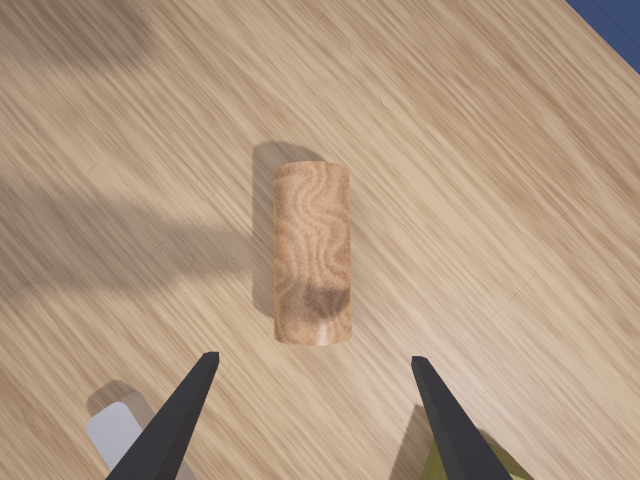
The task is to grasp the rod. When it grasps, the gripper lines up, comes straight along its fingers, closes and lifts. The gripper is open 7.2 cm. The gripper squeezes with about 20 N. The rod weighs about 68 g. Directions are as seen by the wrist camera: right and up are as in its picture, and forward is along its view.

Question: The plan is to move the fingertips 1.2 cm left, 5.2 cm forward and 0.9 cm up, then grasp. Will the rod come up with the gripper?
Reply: Yes.

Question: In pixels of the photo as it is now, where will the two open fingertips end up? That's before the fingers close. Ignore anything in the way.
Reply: [228, 304] and [362, 307]

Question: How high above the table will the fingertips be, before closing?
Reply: 1.7 cm

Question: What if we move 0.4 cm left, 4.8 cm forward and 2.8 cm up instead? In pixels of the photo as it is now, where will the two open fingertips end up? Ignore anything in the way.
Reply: [242, 269] and [378, 272]

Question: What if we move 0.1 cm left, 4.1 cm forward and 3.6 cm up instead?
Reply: [243, 254] and [385, 258]

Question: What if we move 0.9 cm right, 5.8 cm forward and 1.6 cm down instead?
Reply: [268, 345] and [396, 347]

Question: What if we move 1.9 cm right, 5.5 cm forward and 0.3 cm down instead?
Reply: [286, 324] and [416, 327]

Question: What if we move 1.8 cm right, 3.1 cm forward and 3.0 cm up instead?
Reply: [278, 267] and [430, 271]

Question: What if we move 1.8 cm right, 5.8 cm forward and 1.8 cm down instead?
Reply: [285, 349] and [413, 352]

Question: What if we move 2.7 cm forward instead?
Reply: [238, 334] and [394, 337]
